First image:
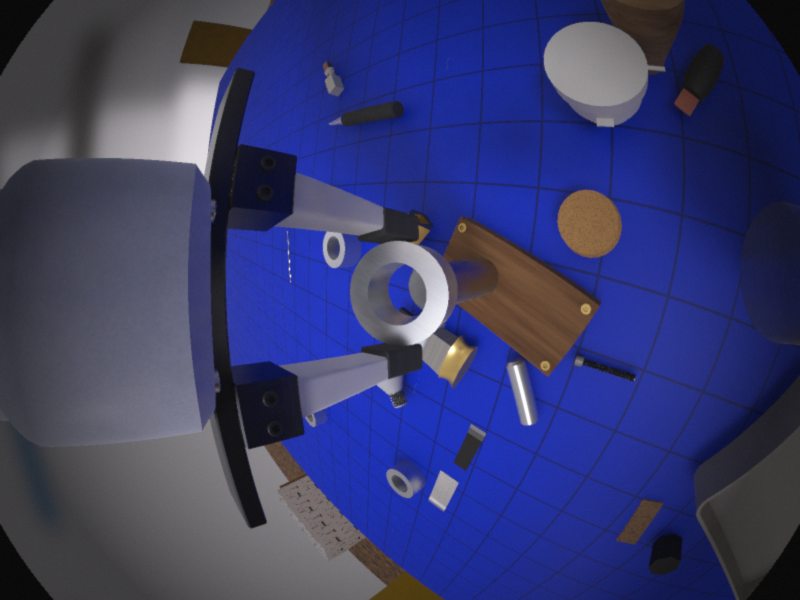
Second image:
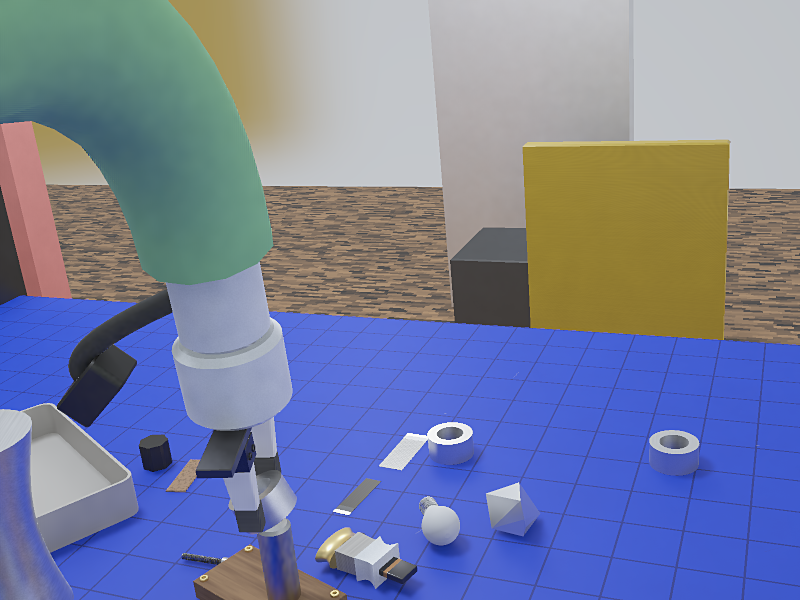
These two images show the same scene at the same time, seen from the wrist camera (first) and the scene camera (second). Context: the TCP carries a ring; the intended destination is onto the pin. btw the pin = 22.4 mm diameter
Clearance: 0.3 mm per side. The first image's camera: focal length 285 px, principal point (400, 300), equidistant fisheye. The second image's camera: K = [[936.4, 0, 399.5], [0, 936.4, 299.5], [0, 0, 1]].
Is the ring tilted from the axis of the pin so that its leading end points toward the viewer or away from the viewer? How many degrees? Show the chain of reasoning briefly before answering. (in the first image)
If it were straight, the ring would be seen about 42° from end-on
It's seen about 19° from end-on
Its rear end leans 42 - 19 = 23° toward the viewer, so its leading end points away from the viewer
So: away, 23°
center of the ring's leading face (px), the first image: (413, 289)
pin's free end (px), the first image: (424, 287)
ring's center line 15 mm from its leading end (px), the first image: (400, 293)
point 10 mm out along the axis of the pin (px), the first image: (409, 290)
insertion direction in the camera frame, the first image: [0.69, -0.15, 0.71]
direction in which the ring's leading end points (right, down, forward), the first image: [0.36, -0.11, 0.93]
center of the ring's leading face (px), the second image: (271, 513)
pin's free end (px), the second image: (272, 523)
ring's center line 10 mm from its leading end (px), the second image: (262, 501)
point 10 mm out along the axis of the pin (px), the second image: (270, 510)
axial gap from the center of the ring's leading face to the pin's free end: 7.7 mm
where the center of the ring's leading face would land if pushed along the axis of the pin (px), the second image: (272, 523)
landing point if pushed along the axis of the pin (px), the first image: (424, 287)
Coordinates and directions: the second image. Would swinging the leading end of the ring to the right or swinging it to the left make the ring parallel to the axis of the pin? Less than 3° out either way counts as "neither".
left
